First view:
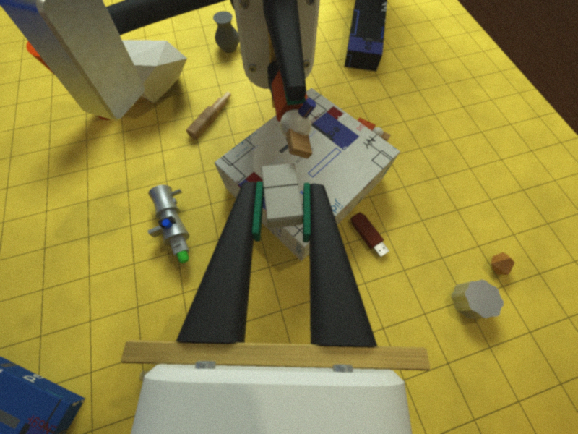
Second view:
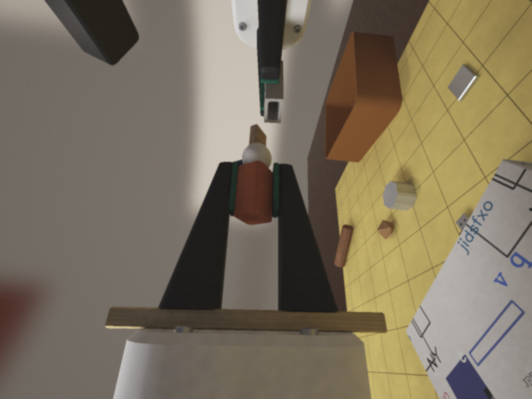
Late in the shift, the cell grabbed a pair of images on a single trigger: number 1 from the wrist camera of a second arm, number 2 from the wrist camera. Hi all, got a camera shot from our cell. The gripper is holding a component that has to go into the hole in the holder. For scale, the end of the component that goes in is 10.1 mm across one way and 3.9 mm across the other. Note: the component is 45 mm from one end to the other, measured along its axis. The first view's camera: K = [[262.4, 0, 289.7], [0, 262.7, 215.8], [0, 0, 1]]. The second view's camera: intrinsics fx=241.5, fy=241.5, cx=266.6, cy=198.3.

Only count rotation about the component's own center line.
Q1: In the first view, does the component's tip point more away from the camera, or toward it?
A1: toward
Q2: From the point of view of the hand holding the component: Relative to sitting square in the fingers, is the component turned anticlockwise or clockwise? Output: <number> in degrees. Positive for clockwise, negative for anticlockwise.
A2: -30
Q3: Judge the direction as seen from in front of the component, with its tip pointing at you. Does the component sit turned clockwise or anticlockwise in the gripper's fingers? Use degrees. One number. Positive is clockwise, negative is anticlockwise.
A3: 30
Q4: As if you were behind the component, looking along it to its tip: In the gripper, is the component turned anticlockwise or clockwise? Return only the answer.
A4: anticlockwise
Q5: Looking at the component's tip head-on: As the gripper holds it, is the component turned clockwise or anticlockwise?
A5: clockwise
